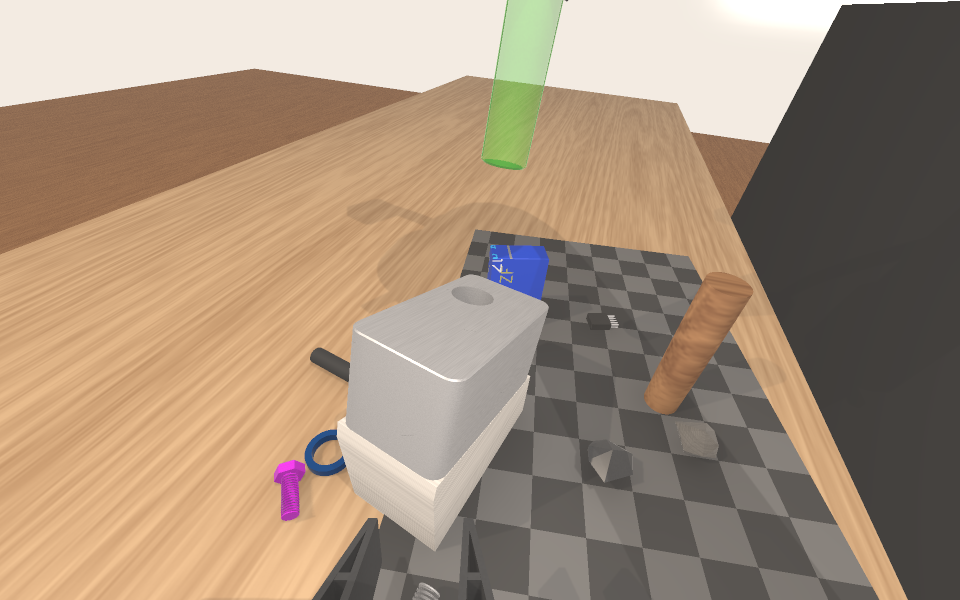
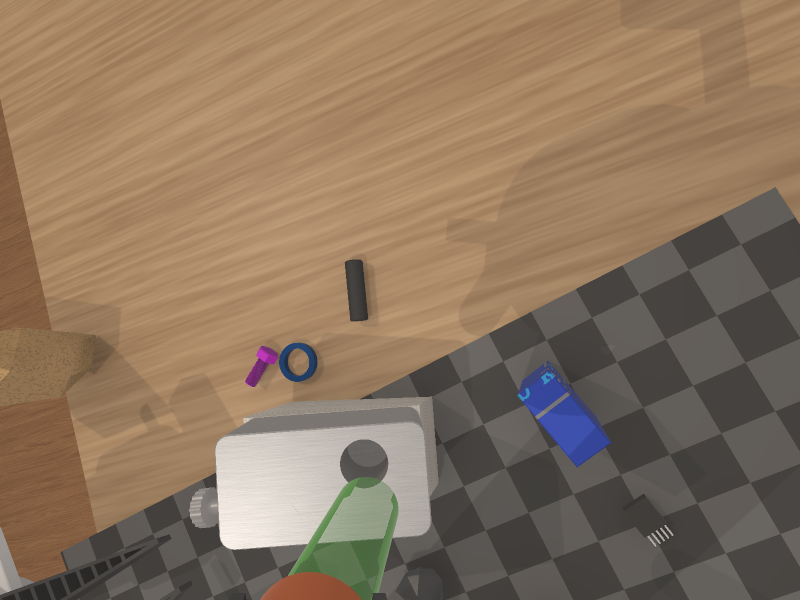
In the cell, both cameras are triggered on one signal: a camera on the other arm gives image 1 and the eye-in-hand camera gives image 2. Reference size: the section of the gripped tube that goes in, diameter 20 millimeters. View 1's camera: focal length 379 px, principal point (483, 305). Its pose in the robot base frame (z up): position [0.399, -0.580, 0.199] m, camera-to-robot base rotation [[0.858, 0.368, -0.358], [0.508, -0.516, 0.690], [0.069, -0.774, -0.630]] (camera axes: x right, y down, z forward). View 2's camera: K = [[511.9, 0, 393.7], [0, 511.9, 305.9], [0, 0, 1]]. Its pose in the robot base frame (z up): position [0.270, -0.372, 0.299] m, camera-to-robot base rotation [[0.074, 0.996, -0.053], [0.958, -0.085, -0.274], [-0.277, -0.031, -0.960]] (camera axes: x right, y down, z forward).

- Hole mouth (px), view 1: (472, 295)
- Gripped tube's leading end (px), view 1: (503, 164)
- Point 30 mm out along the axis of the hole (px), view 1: (485, 236)
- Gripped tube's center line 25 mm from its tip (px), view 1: (515, 100)
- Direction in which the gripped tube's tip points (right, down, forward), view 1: [-0.17, 0.84, 0.51]
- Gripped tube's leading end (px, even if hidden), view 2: (367, 507)
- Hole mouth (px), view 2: (364, 463)
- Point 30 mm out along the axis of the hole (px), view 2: (359, 483)
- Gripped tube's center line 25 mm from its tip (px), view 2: (353, 541)
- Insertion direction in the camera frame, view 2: [0.00, 0.05, 1.00]
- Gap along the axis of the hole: 62 mm
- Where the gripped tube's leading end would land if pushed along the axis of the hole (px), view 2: (374, 459)
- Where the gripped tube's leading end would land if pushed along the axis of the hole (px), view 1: (475, 292)

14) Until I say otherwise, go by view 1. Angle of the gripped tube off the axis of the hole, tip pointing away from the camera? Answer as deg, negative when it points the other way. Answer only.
6

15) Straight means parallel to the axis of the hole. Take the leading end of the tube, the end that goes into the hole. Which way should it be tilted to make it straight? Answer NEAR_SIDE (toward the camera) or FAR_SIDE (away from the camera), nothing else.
NEAR_SIDE

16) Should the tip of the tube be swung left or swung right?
It should be swung left.

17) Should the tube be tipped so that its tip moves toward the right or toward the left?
Its tip should move toward the left.

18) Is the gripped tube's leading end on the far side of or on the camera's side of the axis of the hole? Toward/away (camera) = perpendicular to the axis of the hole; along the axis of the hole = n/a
Far side

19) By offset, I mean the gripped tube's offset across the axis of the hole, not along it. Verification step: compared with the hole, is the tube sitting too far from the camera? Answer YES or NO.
YES
